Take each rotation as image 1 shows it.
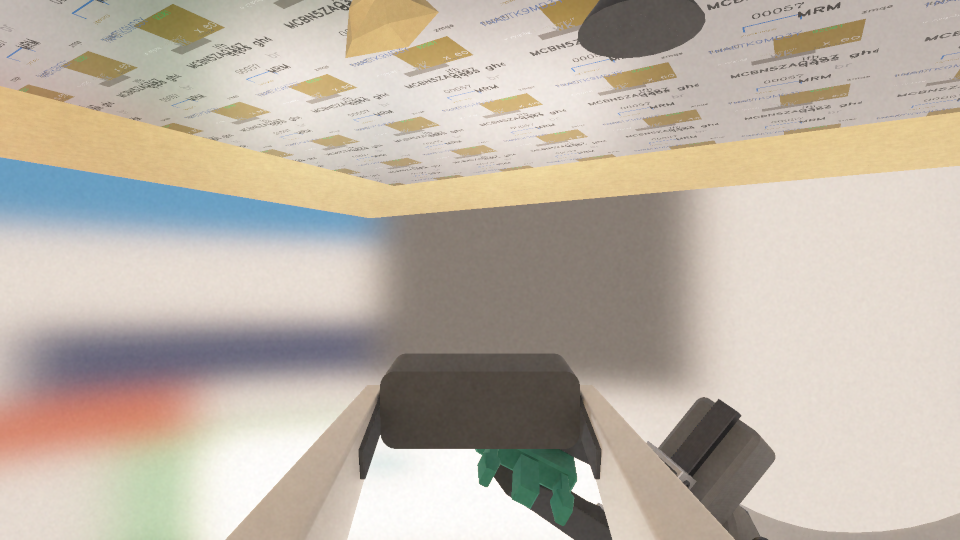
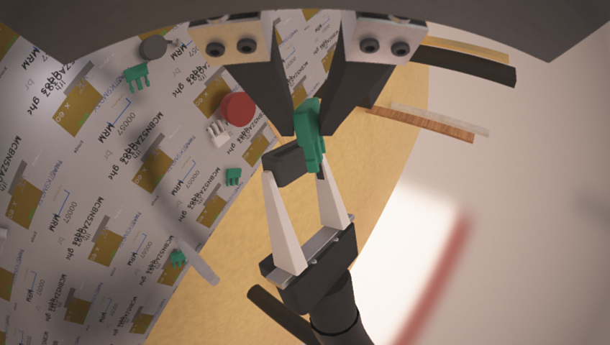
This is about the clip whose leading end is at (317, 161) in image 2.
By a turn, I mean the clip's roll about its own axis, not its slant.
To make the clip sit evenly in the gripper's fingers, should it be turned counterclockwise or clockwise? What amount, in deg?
clockwise, 13.3°
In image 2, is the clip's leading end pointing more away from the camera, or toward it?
away
